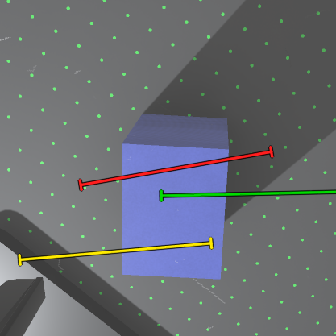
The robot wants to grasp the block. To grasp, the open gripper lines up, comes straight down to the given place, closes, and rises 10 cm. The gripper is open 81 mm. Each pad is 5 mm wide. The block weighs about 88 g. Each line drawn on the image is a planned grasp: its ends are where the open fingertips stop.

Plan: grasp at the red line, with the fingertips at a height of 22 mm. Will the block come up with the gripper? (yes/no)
yes
